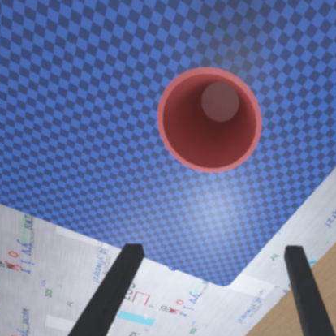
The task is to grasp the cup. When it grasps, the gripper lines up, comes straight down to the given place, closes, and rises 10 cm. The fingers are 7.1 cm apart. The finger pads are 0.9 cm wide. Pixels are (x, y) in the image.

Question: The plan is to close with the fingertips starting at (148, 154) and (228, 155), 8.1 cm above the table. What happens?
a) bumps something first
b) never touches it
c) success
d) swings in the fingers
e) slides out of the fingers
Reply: a
